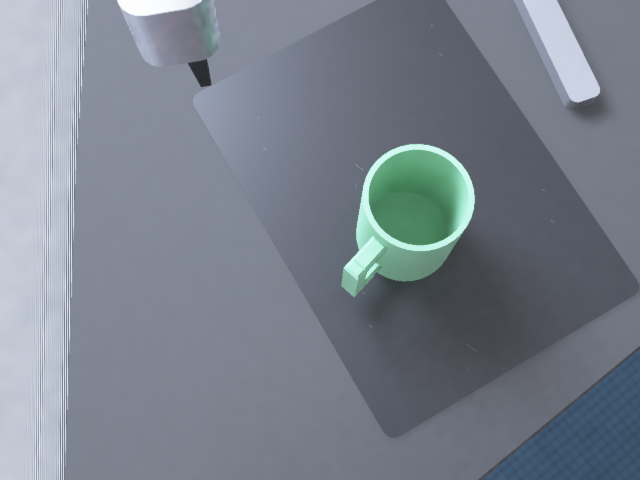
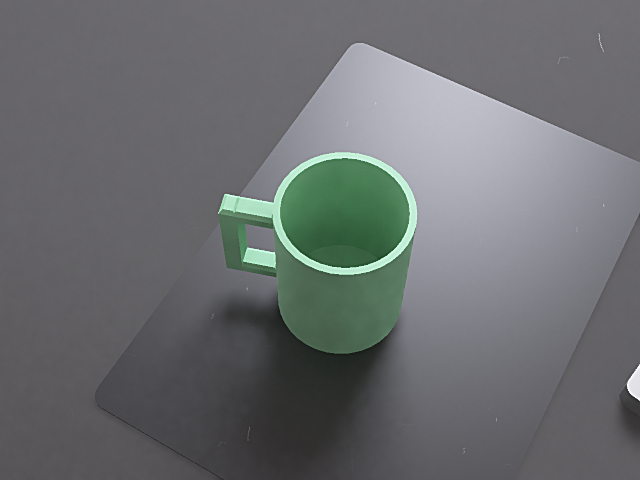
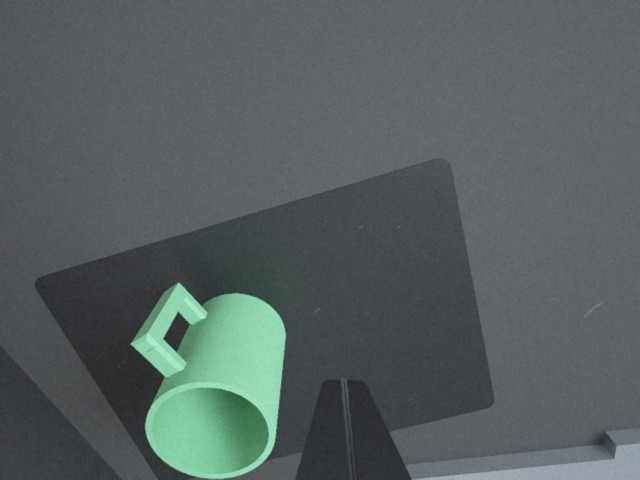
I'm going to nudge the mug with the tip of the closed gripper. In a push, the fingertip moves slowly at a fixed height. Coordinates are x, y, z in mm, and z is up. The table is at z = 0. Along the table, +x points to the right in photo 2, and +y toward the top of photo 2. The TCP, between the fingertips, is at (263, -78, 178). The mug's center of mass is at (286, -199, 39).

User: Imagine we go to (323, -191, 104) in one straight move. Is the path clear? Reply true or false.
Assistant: true
